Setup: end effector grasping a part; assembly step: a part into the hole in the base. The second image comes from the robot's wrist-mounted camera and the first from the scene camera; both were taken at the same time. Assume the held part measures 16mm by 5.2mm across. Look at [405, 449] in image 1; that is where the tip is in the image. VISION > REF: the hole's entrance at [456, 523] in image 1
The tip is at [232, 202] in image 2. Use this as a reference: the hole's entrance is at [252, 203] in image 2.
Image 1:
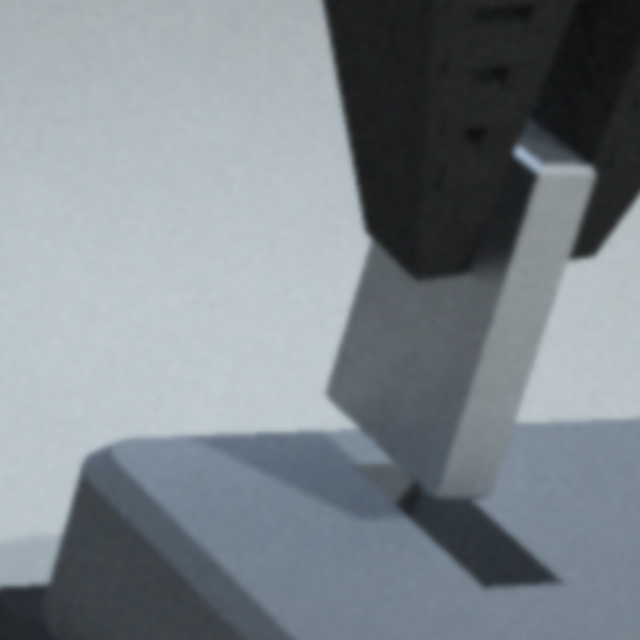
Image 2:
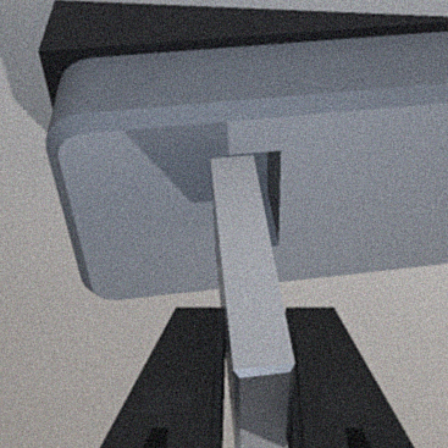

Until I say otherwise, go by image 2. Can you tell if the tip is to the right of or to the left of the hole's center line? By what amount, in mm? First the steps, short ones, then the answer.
Tip at [232, 202], hole at [252, 203]
Gap along the axis ≈ 3.9 mm
Pushed straight in, it lands at [229, 181]
Its miss has a component of 19.2 px left
Scale that way ≈ 7.36 px/mm
Offset = 19.2 / 7.36 = 2.6 mm
Final answer: Left, 2.6 mm
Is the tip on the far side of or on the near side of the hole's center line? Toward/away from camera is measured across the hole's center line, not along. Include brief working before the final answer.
Image 2: tip at [232, 202], hole at [252, 203]
Image 1: tip at [405, 449], hole at [456, 523]
Let g be the gap along the axis, d the offset away from image 2's camera, and s the offset to the right in image 2
s ≈ -2.6 mm
In image 2 it looks -0.7 mm out along the axis: 0.72 g + 0.7 d + 0.02 s = -0.7
In image 1 it looks 4.1 mm out along the axis: 0.91 g - 0.28 d + 0.31 s = 4.1
Solving: g = 3.9 mm, d = -4.9 mm
Final answer: Near side
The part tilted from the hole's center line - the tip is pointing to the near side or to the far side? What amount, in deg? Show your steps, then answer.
If it were straight, the part would be seen about 45° from end-on
It's seen about 45° from end-on
Its rear end leans 45 - 45 = 0°
Final answer: 0°
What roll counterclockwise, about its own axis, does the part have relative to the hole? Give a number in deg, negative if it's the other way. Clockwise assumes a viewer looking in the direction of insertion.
-1
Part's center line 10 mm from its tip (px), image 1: [441, 333]
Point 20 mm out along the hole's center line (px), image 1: [531, 289]
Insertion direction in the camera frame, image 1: [-0.24, 0.88, 0.42]
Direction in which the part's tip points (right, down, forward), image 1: [-0.24, 0.88, 0.42]
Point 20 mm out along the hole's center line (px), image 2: [276, 332]
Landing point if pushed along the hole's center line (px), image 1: [391, 494]
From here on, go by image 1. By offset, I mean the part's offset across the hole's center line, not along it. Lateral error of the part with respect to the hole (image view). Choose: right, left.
Left
